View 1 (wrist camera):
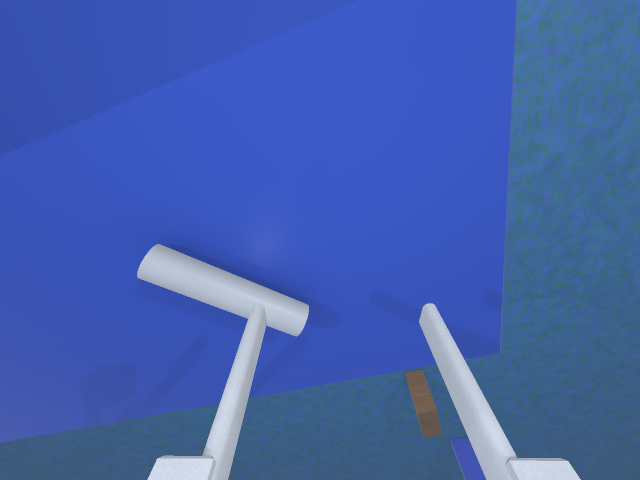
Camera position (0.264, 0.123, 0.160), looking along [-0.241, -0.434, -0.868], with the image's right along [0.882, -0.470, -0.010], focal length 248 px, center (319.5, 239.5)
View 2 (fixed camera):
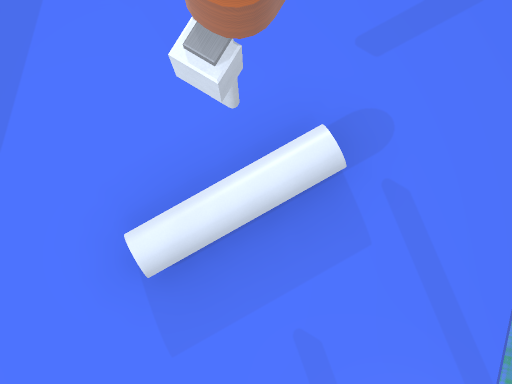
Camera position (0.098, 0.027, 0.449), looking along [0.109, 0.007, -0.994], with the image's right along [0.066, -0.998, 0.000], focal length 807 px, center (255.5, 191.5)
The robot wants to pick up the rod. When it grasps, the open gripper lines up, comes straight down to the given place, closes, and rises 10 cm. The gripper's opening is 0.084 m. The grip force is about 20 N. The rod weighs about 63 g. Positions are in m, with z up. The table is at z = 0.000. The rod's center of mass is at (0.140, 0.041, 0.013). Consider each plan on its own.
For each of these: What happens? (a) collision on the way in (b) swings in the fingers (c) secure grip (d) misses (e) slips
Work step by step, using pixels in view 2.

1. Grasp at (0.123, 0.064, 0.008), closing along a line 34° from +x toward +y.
Open fingertips: (154, 163) and (230, 295)
Their height above the table: 0.008 m
Way in: clear.
The fingers overlap it by 0.019 m from their tips.
Width at the pads: 0.026 m
Once gripped, the pads press on it head-on.
Weight: about 63 g
Center of mass: (235, 200), 0.028 m horizontally from the middle of where it's gripped
The pads can hold that.
Answer: c

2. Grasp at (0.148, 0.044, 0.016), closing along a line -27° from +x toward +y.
Open fingertips: (190, 252) and (270, 120)
Their height above the table: 0.016 m
Way in: a finger hits the rod at (175, 247).
Answer: a

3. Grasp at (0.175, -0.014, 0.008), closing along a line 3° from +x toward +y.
Open fingertips: (339, 220) and (339, 70)
Their height above the table: 0.008 m
Way in: clear.
The fingers overlap it by 0.019 m from their tips.
They meet a corner or a slope.
That's too steep for friction to hold.
Answer: e
